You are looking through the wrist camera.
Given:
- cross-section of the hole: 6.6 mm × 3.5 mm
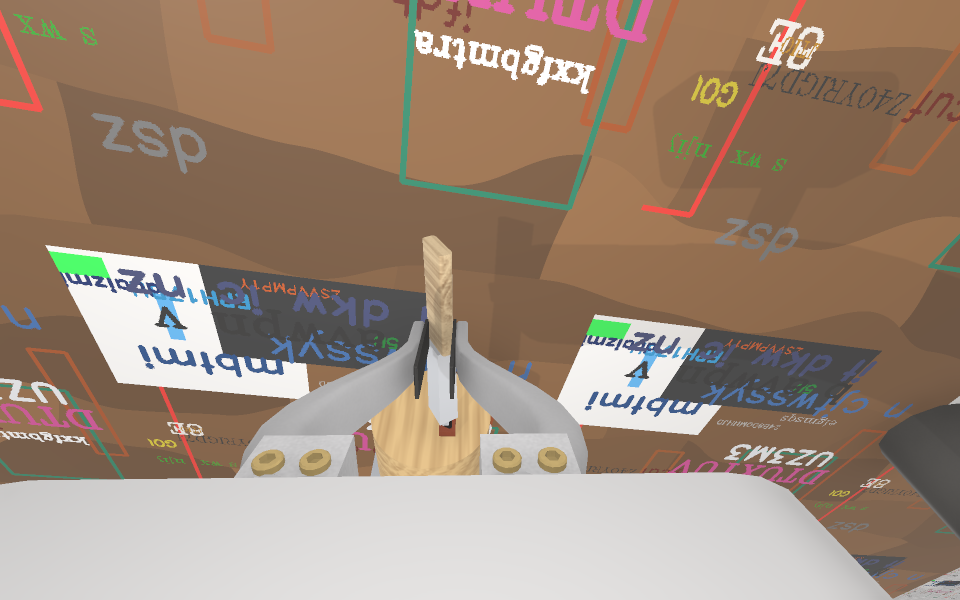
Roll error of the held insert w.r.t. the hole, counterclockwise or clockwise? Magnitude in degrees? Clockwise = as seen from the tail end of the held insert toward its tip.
29° counterclockwise

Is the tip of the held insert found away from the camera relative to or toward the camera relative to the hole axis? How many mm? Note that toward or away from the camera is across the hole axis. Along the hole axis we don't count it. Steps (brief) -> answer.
Tip at (443, 421), hole at (447, 422)
Gap along the axis ≈ 0.5 mm
Pushed straight in, it lands at (443, 422)
Its miss has a component of 0.4 px toward the camera
Scale that way ≈ 1.87 px/mm
Offset = 0.4 / 1.87 = 0.2 mm
Final answer: 0.2 mm toward

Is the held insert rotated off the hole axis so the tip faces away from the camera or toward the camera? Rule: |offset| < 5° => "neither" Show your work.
Tip at (443, 421)
50 mm back along its center line: (440, 338)
If it were straight, that would be at (443, 338)
The difference has a component of 0.0 px away from the camera
At about 1.81 px/mm, that's 0.0 / 1.81 = 0.0 mm
Its tail end leans asin(0.0 / 50) = 0° that way
Final answer: neither

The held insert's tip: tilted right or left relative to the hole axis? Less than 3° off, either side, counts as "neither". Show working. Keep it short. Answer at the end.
Tip at (443, 421)
50 mm back along its center line: (440, 338)
If it were straight, that would be at (443, 338)
The difference has a component of 3.5 px left
At about 2.7 px/mm, that's 3.5 / 2.7 = 1.3 mm
Its tail end leans asin(1.3 / 50) = 1° that way, so its tip points right
Final answer: neither
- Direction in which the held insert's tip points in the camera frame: [-0.03, 0.80, 0.61]
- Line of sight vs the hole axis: 37°
